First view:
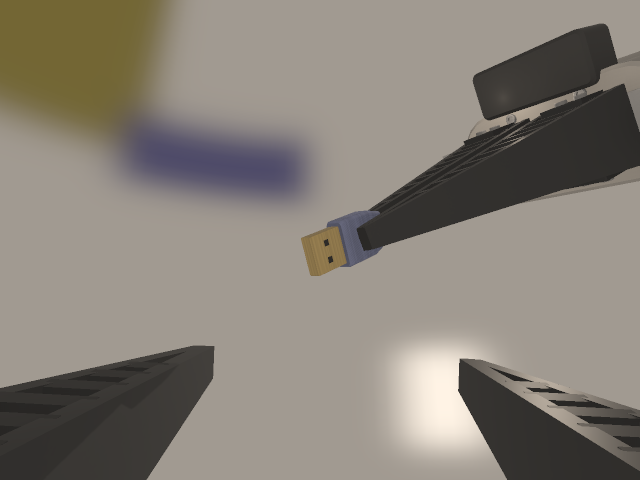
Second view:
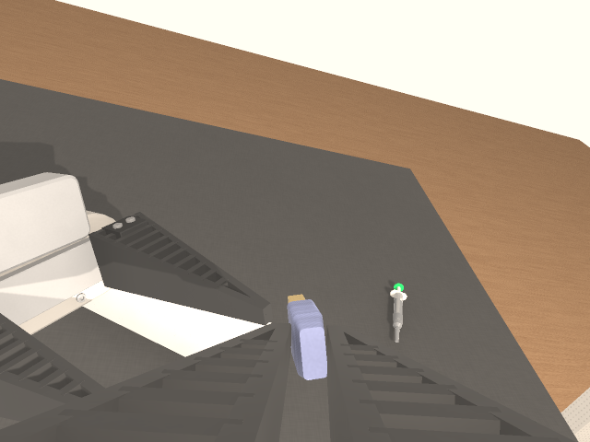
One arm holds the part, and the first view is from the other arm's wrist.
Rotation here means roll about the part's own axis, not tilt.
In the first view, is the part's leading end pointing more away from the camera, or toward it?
Toward
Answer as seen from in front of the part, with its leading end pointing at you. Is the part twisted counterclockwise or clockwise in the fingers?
Clockwise
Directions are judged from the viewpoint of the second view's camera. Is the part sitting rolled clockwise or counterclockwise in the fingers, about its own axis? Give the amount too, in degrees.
8° counterclockwise
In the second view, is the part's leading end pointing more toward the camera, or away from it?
Away
